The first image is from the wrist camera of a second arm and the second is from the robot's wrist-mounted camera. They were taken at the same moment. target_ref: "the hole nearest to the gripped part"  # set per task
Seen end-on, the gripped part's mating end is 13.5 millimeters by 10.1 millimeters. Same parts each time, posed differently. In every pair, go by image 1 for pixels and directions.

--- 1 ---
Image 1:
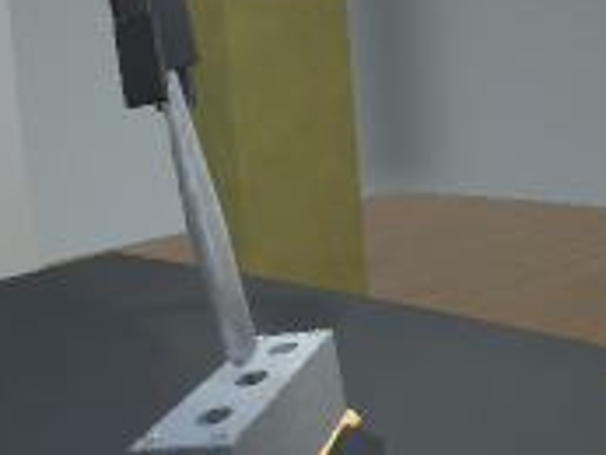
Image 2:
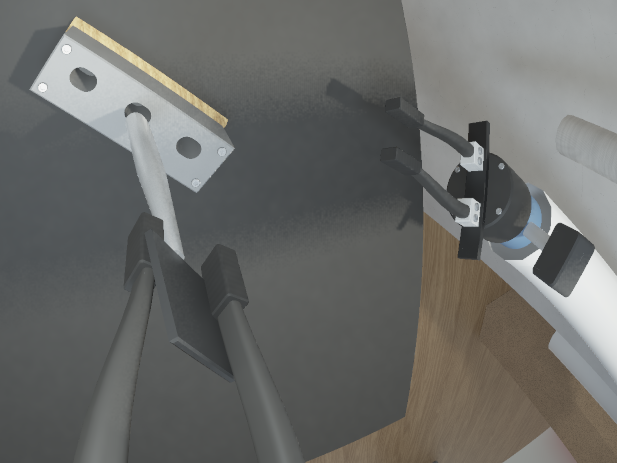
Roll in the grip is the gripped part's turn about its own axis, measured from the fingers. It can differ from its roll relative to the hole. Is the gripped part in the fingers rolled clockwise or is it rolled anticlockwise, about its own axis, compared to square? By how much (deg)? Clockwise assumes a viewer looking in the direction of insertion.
27° clockwise

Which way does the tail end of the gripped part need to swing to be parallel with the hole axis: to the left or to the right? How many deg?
4° right

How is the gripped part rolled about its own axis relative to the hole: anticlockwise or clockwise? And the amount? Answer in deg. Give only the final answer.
18° clockwise

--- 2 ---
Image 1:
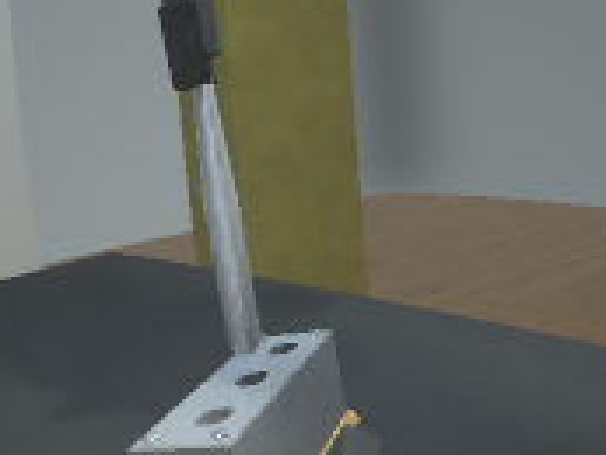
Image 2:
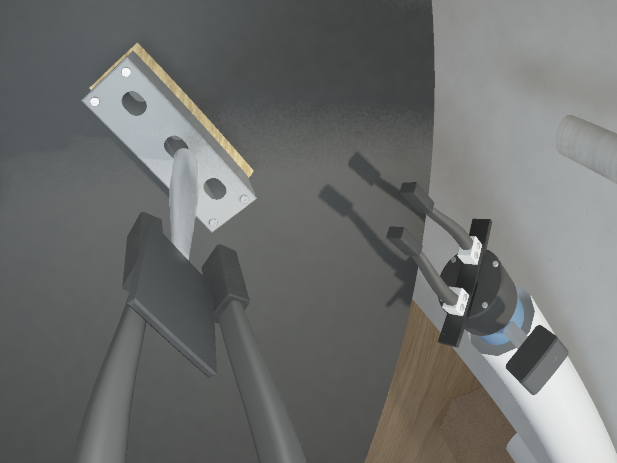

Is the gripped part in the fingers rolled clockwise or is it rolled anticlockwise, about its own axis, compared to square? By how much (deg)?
23° clockwise

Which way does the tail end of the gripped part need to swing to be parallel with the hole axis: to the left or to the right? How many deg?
2° left

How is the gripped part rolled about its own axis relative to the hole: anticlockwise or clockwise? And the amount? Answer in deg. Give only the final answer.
2° clockwise

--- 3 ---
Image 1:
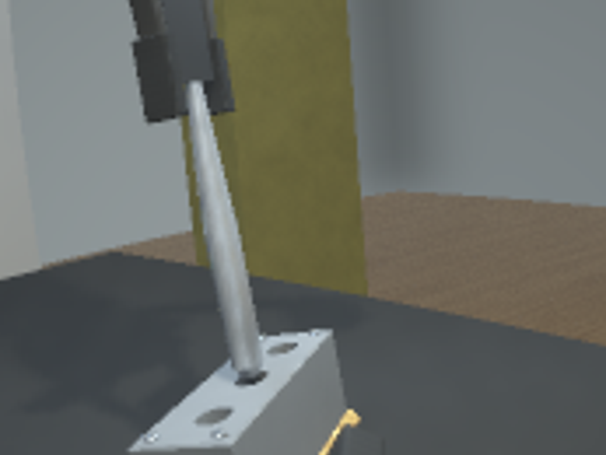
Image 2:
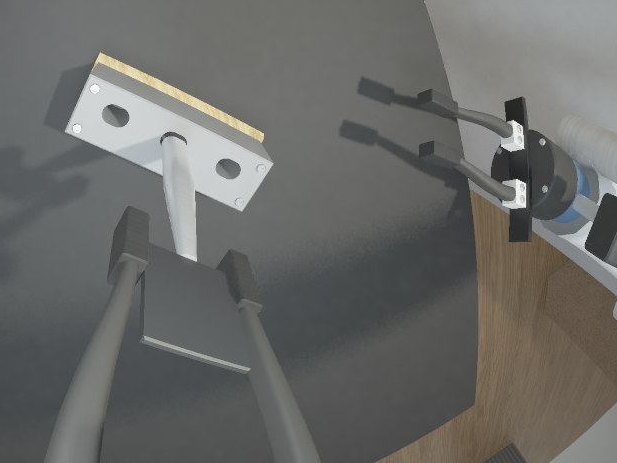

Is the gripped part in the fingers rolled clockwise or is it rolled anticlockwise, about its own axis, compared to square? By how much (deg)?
0°

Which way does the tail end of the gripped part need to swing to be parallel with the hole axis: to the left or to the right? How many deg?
0°

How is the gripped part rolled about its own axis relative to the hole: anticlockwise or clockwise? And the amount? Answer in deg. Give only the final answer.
0°

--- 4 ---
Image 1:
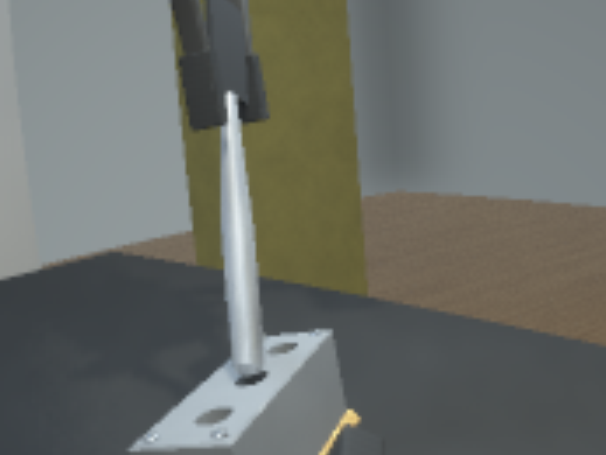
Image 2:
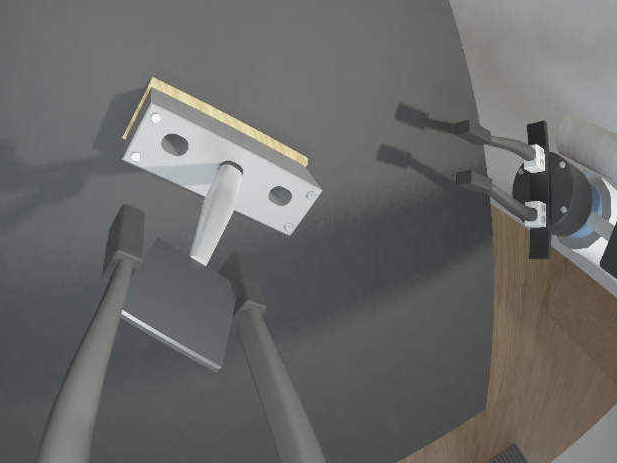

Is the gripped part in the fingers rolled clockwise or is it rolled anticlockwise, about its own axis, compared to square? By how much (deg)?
0°

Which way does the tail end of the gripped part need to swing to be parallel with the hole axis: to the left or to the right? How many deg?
7° left

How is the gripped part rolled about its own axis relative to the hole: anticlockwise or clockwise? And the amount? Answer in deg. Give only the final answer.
0°

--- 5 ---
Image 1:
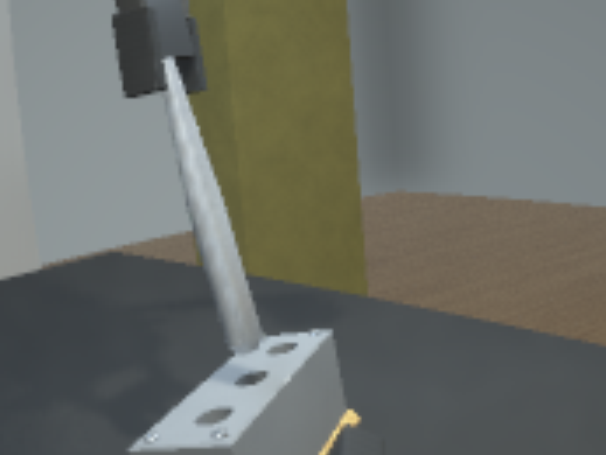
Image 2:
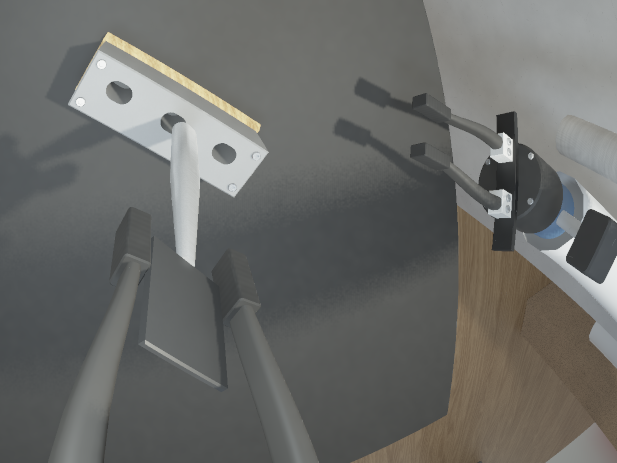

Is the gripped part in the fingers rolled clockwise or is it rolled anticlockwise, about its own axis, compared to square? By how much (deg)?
18° clockwise

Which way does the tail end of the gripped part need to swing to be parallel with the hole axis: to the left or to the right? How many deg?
5° right

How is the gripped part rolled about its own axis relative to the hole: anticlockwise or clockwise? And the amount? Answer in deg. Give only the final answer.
13° clockwise

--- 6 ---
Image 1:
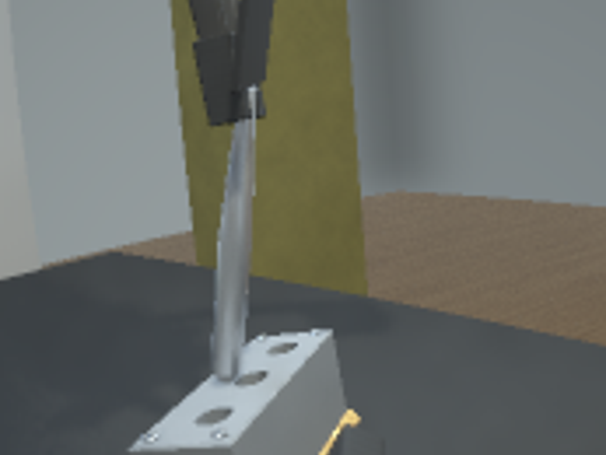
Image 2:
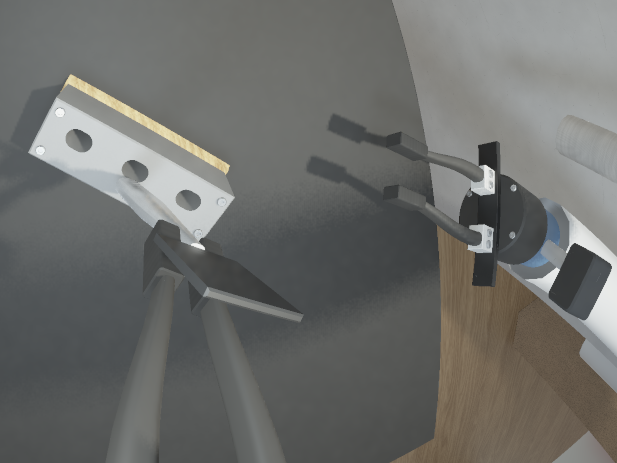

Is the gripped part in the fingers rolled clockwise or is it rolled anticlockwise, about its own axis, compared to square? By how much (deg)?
1° anticlockwise

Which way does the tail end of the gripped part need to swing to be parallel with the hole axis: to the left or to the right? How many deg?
14° left

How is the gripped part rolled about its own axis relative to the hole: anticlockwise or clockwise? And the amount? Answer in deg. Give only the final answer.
5° anticlockwise
